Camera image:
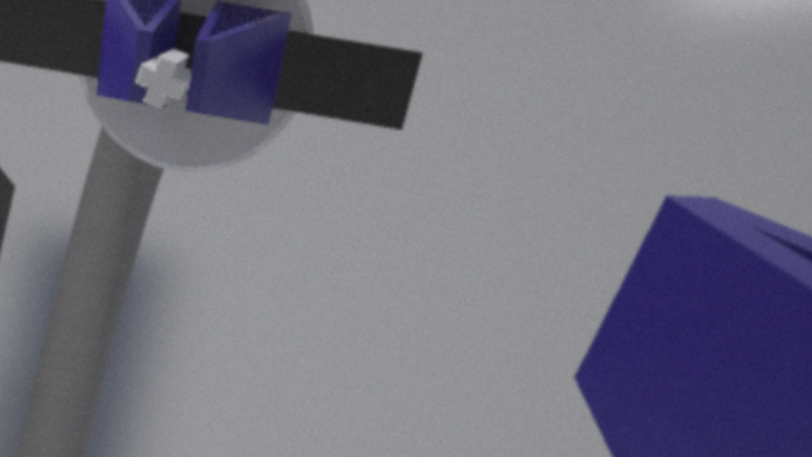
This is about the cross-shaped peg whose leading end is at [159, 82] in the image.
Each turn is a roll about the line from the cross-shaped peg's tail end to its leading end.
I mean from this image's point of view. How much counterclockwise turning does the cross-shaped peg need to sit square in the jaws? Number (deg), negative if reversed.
+12
